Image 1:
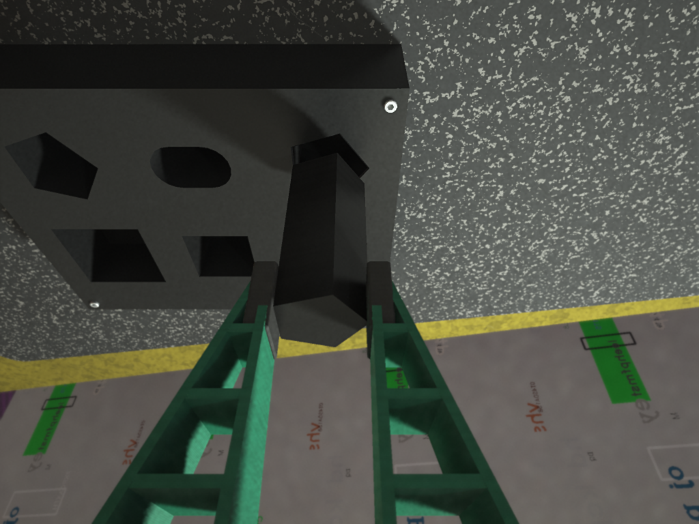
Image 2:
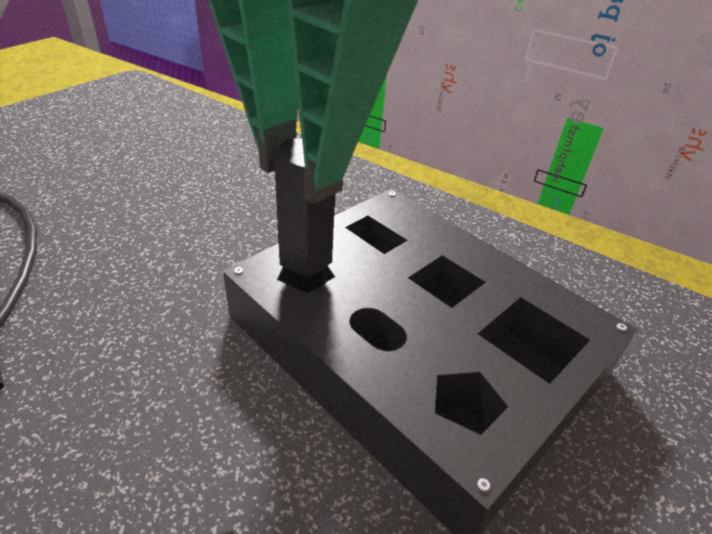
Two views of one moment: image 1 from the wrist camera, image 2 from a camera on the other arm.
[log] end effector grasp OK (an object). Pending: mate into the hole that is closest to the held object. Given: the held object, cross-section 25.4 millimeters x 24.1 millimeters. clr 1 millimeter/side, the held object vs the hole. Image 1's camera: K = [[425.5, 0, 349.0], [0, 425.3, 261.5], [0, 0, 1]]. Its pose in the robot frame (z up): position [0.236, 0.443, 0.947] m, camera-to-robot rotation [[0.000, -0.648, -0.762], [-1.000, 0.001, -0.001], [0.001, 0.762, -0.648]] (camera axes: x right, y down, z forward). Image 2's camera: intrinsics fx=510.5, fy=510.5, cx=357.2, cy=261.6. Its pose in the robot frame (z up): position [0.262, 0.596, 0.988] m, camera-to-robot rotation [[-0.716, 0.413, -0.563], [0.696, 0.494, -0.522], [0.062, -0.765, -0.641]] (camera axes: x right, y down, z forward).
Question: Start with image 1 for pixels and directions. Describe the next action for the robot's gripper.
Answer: It's lined up and straight, so slide it straight in.
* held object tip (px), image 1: (326,183)
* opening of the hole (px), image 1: (327,168)
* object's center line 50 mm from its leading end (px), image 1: (319,301)
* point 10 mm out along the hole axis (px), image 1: (326,186)
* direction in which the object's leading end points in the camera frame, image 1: [0.00, -0.76, 0.65]
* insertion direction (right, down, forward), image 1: [0.00, -0.76, 0.65]
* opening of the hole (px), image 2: (305,272)
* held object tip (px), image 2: (305,258)
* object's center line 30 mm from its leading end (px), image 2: (305,206)
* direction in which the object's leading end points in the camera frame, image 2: [-0.06, 0.76, 0.64]
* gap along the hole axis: 8.8 mm
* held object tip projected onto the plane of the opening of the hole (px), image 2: (305,272)
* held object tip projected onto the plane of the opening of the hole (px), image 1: (327,167)
